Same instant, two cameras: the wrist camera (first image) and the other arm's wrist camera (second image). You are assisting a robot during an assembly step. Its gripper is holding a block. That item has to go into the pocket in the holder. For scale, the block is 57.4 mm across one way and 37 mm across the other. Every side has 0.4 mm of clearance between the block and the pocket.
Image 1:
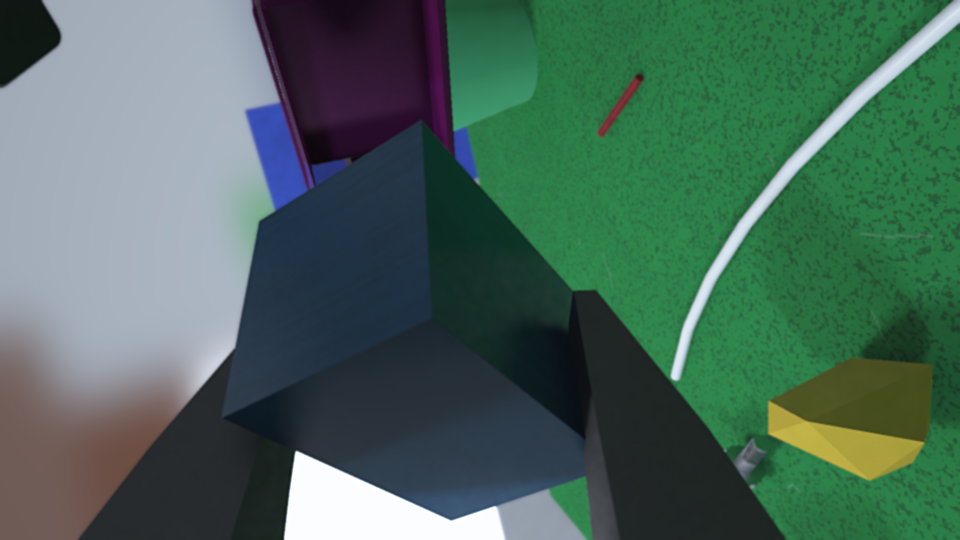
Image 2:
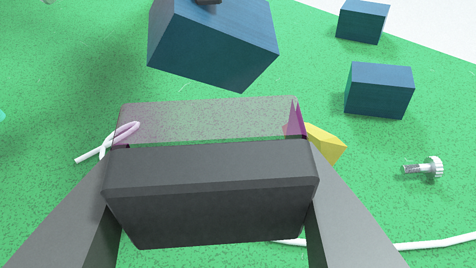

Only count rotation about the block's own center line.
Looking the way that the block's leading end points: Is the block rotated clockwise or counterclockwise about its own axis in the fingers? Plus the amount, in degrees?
31° counterclockwise

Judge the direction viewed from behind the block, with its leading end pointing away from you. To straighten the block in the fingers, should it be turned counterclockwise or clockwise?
Clockwise

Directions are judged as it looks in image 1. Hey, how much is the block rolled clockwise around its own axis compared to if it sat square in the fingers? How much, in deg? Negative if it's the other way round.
-31
